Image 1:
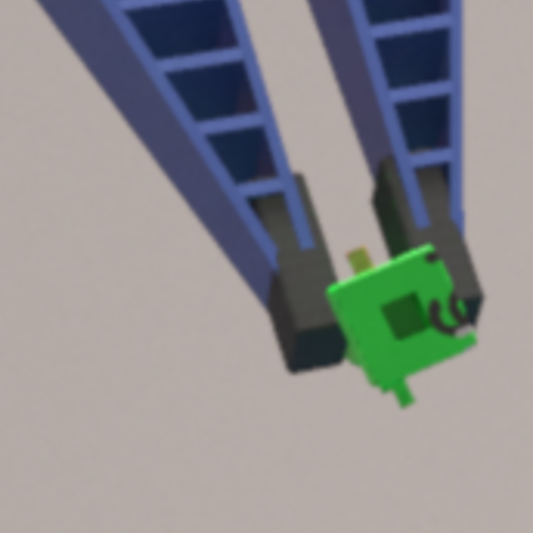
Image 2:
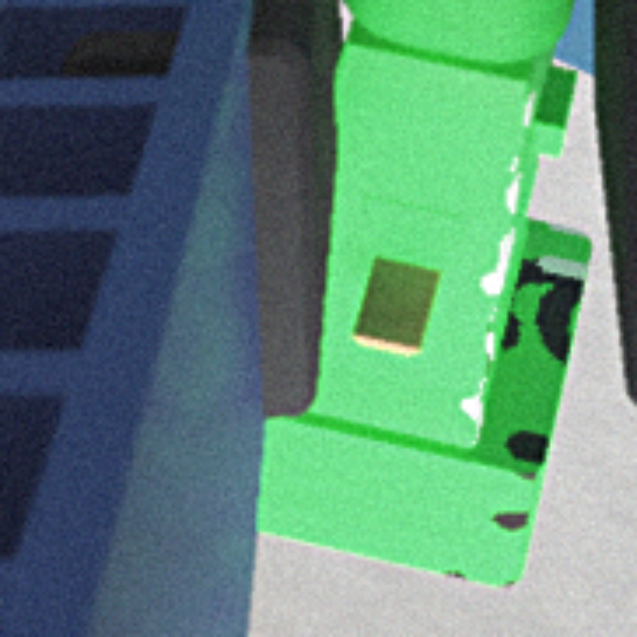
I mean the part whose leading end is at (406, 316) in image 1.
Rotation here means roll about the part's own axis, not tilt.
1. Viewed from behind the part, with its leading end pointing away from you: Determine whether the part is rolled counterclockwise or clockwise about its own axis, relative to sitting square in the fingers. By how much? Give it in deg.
Clockwise, 12.3 degrees
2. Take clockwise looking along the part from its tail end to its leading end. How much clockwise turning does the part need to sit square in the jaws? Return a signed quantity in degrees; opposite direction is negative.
-12.3
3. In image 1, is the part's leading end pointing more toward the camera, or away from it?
Toward
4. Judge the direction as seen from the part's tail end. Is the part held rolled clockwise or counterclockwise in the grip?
Clockwise
